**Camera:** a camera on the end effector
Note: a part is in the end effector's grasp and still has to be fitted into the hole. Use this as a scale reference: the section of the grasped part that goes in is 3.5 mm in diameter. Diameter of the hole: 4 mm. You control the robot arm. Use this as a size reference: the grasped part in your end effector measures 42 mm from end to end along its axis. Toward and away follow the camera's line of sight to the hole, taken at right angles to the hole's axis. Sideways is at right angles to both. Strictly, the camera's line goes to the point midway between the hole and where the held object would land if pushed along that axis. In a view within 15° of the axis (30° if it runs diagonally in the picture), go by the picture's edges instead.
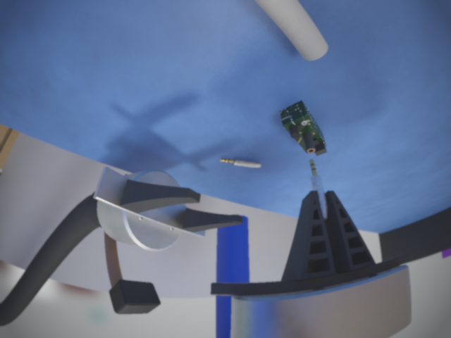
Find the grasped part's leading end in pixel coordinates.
[311, 160]
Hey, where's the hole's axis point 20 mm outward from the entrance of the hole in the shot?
[316, 176]
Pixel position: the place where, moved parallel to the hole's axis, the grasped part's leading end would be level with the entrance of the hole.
[309, 150]
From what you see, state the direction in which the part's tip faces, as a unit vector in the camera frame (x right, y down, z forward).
[0.02, -0.84, 0.54]
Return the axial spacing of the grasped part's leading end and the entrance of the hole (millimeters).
7.8 mm
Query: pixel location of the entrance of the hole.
[311, 150]
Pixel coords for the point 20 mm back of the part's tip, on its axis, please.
[317, 185]
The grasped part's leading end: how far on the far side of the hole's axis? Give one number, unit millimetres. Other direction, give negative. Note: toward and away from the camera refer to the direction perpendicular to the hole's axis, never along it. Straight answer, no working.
-0.8
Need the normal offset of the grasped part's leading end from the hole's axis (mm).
1.5 mm
